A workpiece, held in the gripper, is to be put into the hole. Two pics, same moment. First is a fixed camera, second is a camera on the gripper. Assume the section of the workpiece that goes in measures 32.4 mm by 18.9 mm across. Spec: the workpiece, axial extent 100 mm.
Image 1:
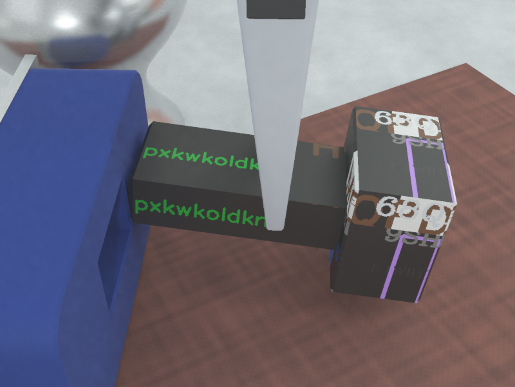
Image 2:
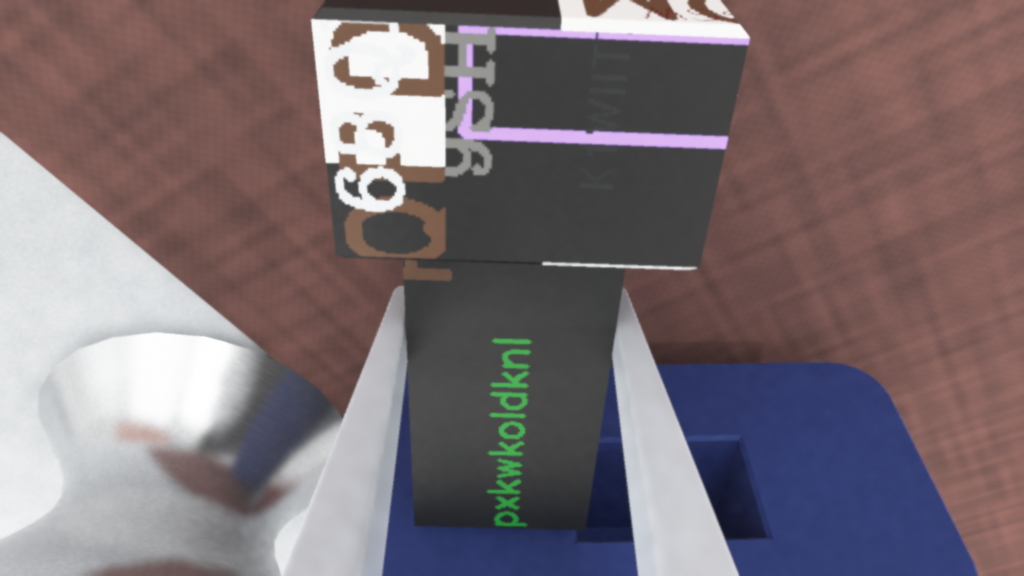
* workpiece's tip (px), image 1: (139, 170)
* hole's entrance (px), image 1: (117, 244)
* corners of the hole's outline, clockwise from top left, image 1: (123, 176), (132, 229), (110, 316), (98, 262)
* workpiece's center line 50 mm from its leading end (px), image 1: (284, 189)
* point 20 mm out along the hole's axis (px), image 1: (181, 246)
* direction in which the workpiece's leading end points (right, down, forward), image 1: [-0.99, -0.13, 0.00]
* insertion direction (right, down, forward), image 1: [-1.00, -0.02, 0.04]
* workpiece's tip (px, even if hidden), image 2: (500, 493)
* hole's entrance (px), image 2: (662, 485)
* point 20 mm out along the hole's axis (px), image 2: (676, 424)
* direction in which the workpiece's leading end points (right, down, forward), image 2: [-0.04, 0.82, 0.58]
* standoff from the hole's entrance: 1.7 mm
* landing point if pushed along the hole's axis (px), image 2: (500, 497)
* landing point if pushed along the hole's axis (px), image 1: (134, 170)

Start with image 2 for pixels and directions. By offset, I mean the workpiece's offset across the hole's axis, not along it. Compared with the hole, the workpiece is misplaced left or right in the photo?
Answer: Left

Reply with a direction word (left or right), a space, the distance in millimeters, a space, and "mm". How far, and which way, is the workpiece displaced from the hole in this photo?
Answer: left 32.4 mm

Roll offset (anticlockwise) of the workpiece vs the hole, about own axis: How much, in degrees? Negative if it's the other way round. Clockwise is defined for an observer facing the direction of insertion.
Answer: -1

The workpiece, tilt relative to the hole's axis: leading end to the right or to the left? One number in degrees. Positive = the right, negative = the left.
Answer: -1

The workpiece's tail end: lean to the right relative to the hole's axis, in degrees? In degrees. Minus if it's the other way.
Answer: 1

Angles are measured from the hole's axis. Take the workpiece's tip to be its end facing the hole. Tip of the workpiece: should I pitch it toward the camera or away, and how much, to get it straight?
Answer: Away, 7°

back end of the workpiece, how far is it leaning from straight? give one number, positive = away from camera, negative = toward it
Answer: +7°

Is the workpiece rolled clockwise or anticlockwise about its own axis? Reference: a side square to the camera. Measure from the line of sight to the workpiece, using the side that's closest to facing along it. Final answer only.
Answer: anticlockwise

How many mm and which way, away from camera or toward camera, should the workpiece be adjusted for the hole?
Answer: 8.1 mm away from the camera.

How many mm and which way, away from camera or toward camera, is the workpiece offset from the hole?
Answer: 8.1 mm toward the camera.
